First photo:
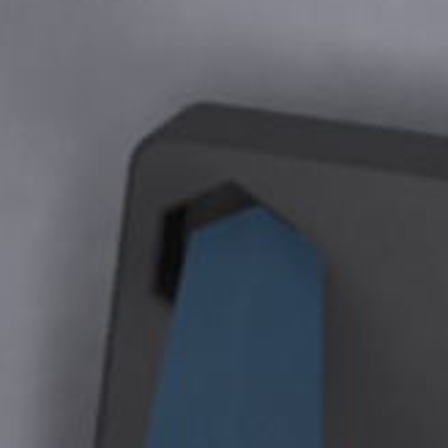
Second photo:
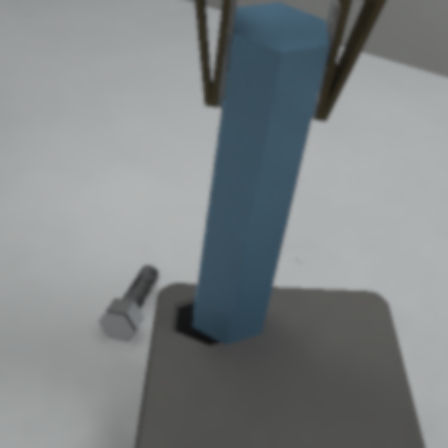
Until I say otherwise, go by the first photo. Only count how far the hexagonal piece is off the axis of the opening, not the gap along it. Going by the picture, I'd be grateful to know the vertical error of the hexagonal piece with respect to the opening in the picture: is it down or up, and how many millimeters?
Down, 1.5 mm

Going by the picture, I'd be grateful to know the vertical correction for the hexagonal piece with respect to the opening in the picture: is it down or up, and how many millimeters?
Up, 1.5 mm

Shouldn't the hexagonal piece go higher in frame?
Yes

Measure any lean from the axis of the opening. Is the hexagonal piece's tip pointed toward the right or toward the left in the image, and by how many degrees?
Toward the left, 4°

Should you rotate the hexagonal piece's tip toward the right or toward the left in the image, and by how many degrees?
Toward the right, 4°

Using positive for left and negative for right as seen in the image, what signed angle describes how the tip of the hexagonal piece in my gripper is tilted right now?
4°

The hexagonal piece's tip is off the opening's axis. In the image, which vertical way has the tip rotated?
Up

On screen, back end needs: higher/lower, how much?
Higher, 10°

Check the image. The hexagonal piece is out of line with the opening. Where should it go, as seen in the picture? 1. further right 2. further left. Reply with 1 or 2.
2

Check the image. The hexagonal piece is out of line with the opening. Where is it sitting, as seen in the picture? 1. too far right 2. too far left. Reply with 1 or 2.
1

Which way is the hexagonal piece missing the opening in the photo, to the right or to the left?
It's missing it to the right.
